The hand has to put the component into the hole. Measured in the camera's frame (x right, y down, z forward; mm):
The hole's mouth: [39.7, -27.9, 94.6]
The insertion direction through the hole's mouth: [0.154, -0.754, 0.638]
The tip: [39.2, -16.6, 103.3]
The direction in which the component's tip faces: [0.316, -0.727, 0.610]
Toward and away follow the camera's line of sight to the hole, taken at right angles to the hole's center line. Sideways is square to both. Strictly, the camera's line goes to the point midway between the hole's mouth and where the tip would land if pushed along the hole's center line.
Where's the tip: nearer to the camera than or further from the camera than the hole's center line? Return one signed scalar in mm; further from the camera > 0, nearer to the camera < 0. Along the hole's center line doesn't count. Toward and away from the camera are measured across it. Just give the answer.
12.8

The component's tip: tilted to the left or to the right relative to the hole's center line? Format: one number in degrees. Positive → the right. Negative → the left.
9

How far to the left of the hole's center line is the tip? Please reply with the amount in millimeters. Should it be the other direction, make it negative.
5.6
